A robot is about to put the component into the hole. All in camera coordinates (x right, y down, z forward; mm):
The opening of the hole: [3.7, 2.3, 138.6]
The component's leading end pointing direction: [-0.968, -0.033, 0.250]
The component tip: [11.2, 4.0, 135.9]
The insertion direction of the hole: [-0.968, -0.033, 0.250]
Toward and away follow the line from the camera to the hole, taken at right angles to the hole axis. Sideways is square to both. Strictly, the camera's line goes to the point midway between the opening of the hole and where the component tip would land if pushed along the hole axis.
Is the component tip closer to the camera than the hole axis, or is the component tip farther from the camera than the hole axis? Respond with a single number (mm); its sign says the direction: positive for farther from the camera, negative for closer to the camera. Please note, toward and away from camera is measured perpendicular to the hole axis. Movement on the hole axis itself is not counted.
-0.7
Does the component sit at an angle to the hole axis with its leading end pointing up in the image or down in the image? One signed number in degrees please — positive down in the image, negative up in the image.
0.0
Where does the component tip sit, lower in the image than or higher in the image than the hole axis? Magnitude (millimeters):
lower, 1.4 mm
